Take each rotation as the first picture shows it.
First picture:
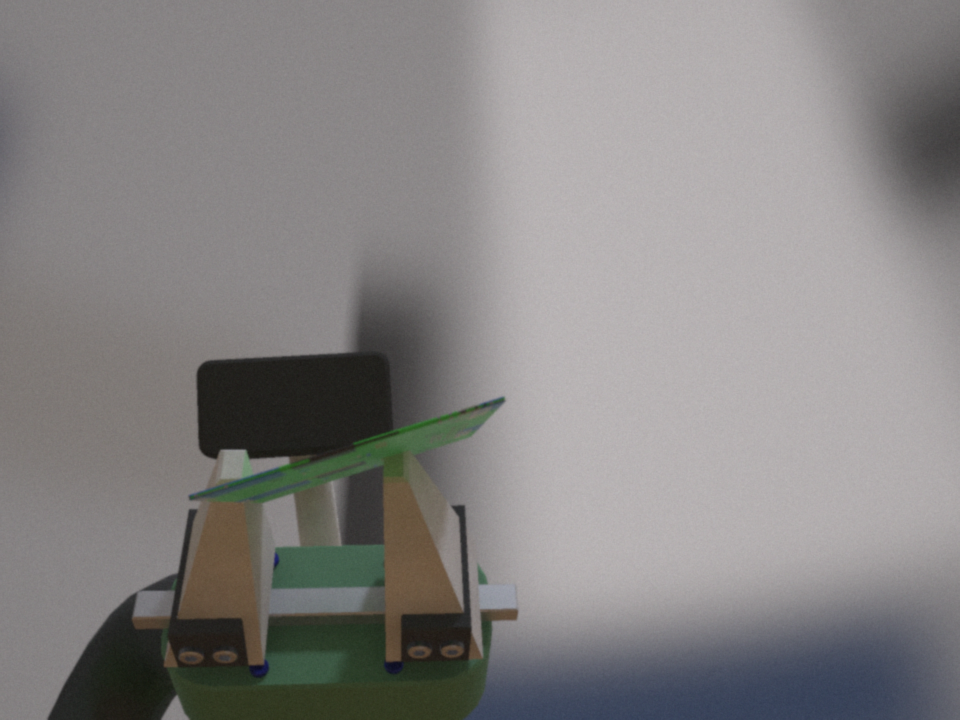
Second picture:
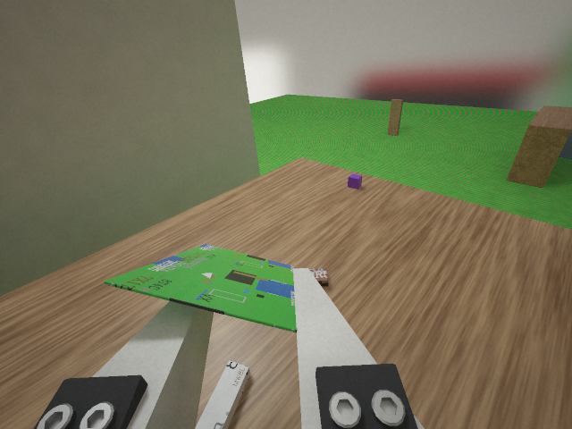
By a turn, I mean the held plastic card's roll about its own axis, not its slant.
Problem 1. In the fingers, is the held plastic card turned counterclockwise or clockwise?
counterclockwise

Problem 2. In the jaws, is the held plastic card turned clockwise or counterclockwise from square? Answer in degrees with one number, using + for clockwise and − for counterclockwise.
-17
